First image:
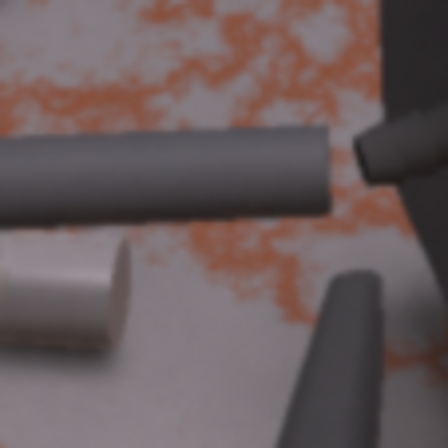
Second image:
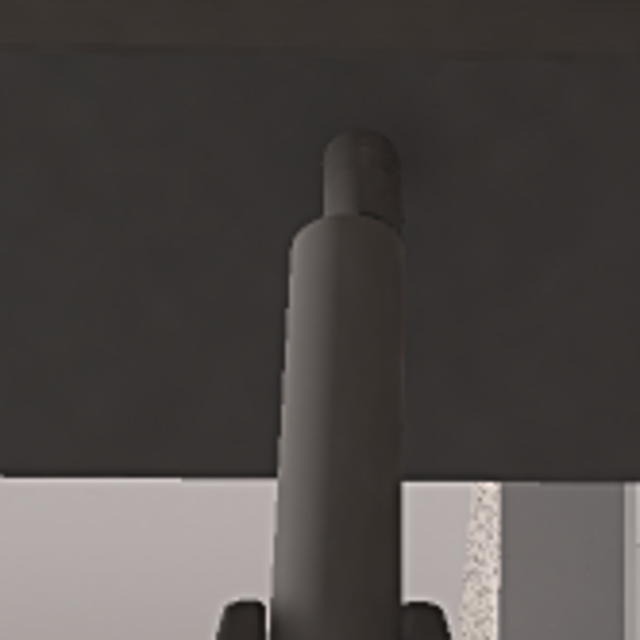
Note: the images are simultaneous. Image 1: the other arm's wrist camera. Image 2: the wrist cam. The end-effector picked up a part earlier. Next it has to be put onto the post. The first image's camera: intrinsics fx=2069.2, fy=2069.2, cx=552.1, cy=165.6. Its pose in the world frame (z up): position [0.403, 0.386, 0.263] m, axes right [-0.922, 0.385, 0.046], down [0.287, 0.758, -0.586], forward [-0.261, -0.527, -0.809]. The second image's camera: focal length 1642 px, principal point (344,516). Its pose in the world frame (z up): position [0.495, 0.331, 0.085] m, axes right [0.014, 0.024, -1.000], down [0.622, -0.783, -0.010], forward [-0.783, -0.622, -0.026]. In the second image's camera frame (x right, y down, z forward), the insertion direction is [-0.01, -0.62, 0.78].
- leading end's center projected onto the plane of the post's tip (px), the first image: (363,160)
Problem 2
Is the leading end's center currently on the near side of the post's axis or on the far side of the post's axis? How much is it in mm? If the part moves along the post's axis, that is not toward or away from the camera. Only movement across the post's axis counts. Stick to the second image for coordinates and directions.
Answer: 1.0 mm to the near side
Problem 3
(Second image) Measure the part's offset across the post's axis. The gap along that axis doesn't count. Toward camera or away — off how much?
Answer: 1.0 mm toward the camera.
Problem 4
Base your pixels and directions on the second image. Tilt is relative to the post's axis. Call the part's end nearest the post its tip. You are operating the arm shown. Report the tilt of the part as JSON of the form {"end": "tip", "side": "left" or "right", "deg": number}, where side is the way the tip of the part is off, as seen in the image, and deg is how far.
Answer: {"end": "tip", "side": "right", "deg": 3}
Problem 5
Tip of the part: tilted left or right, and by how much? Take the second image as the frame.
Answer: Right by 3°
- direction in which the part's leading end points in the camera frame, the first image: [0.99, -0.04, 0.13]
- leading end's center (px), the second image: (348,252)
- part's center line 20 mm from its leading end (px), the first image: (140,178)
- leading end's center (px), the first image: (330,170)
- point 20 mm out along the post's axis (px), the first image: (182,216)
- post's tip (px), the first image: (361,162)
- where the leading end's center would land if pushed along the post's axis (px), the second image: (347,231)
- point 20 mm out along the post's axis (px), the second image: (370,362)
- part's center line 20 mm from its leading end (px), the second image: (342,431)
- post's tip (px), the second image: (364,241)
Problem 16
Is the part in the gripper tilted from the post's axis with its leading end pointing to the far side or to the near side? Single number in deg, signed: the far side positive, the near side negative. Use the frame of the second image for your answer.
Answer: -16
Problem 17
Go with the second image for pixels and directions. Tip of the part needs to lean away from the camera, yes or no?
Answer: Yes
